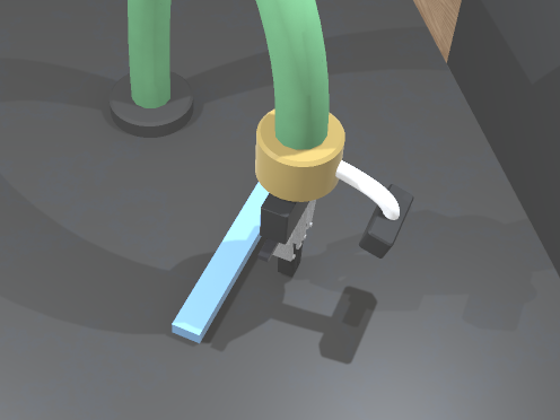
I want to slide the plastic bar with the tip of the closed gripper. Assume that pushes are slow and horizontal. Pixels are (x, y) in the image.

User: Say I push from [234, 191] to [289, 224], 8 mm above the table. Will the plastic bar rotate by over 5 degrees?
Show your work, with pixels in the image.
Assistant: In the image, it goes mostly right.
The center of mass is at [236, 248].
The push's line passes above the center of mass.
Pushing right, above the center of mass, turns it clockwise.
Answer: Yes
